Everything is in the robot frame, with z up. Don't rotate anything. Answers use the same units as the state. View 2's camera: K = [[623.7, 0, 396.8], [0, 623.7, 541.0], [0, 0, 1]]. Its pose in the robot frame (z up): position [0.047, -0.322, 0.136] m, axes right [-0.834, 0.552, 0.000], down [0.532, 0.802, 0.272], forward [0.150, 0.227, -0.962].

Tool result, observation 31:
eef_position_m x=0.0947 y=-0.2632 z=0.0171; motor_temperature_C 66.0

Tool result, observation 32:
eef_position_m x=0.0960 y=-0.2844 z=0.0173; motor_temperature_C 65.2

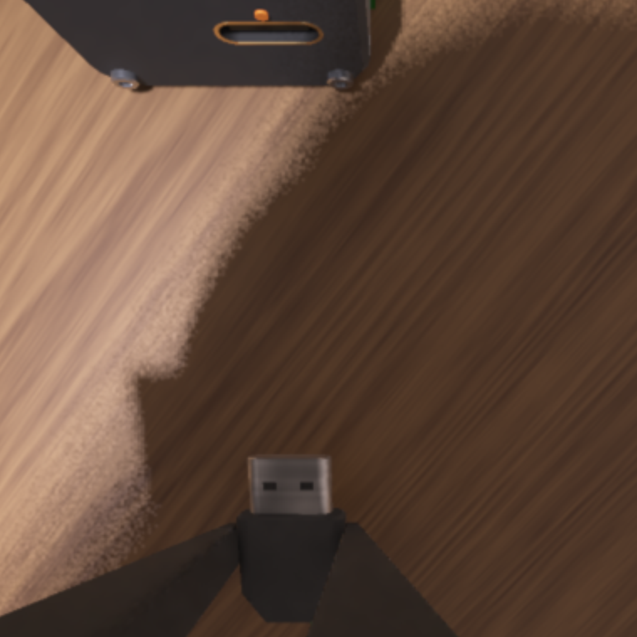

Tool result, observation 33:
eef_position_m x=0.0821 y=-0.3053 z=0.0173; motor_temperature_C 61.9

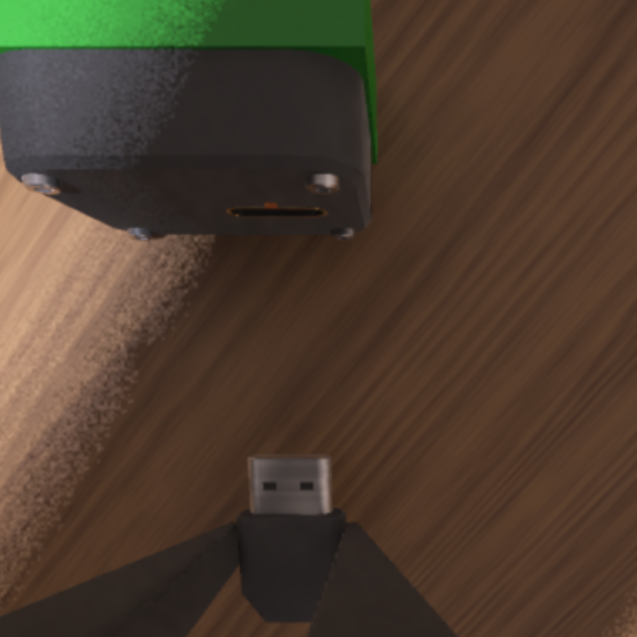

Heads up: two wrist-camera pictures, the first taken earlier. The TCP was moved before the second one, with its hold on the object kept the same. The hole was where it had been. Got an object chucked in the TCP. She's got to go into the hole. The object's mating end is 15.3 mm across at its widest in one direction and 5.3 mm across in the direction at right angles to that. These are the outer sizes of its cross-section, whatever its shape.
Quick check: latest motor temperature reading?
61.9 C

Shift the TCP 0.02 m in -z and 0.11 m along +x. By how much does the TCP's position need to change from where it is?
x=0.1100 y=0.0000 z=-0.0200
